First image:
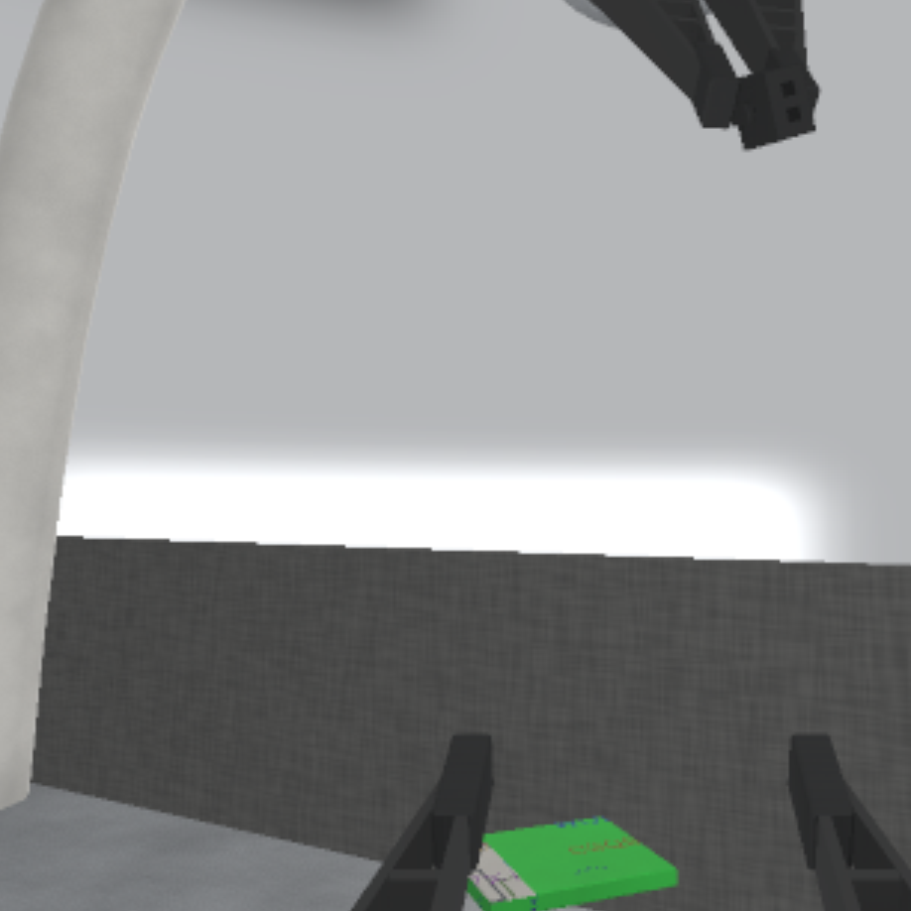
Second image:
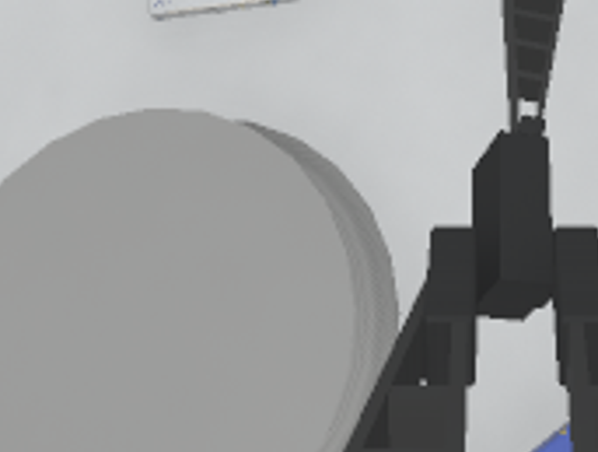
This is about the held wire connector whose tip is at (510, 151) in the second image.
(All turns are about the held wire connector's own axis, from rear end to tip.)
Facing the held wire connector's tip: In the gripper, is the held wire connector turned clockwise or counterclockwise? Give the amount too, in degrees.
counterclockwise, 18 deg
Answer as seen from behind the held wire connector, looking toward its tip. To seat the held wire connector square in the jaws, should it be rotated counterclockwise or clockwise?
counterclockwise
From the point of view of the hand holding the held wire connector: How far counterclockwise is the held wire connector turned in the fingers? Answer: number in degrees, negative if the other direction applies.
-18
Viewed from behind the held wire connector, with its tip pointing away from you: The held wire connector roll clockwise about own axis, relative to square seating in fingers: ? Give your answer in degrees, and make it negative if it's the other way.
18
